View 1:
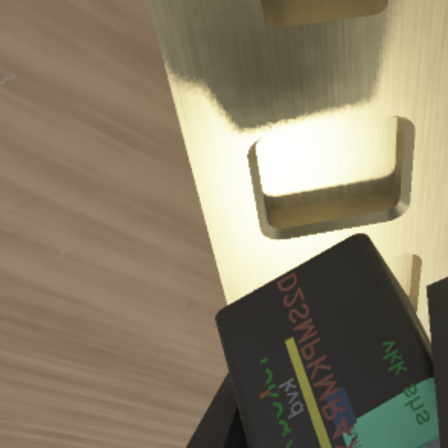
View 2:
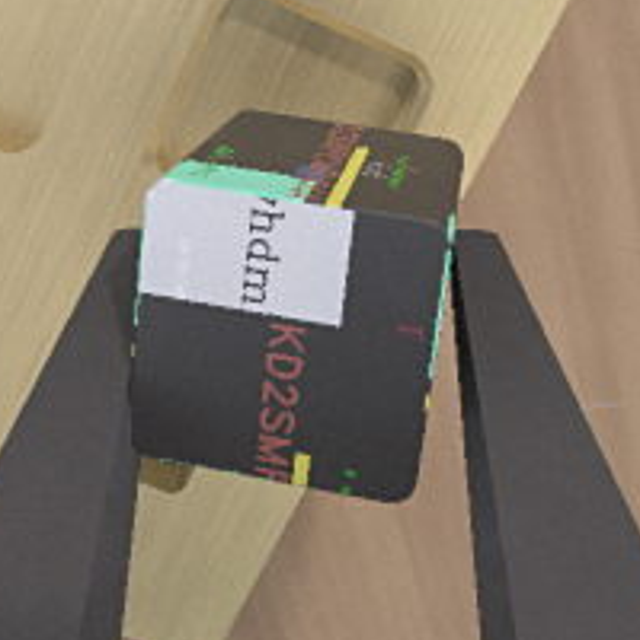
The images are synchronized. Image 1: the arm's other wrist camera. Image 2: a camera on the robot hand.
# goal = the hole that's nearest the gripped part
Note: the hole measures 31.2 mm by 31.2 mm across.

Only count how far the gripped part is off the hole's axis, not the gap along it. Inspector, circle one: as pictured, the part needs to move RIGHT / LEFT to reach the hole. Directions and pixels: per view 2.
Left
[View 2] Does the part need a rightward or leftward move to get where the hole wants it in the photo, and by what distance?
Leftward, 7 mm
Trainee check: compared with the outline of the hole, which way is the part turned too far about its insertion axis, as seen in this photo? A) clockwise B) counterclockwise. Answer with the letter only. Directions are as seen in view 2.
B
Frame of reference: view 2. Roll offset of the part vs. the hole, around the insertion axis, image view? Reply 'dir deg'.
ccw 19
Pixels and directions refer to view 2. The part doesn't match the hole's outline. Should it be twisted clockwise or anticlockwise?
clockwise
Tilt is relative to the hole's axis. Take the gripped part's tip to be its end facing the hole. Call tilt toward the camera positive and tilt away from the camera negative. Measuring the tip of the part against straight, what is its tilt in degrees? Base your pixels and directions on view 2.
-4°
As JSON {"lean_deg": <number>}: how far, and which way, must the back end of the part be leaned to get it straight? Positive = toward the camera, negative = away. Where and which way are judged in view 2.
{"lean_deg": -4}
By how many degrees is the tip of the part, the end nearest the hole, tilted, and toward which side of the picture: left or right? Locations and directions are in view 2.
9° to the right
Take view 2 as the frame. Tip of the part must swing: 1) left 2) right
1
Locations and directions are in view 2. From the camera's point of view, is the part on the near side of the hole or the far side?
The far side.
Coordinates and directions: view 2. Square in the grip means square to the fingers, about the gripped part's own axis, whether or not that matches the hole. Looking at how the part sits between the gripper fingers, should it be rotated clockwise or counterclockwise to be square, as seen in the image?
Counterclockwise
